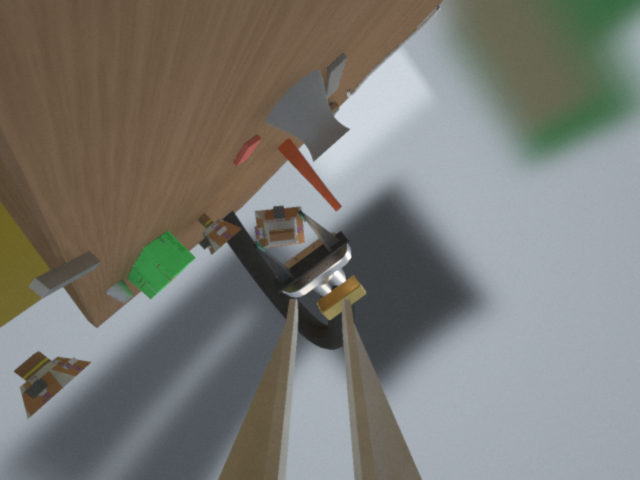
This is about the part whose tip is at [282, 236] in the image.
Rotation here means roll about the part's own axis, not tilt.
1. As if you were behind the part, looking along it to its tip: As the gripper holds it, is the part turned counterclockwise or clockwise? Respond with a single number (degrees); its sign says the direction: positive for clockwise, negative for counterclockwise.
-31

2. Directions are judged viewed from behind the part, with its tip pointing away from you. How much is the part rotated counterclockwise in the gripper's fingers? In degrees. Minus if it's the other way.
31

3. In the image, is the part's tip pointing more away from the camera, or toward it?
Toward
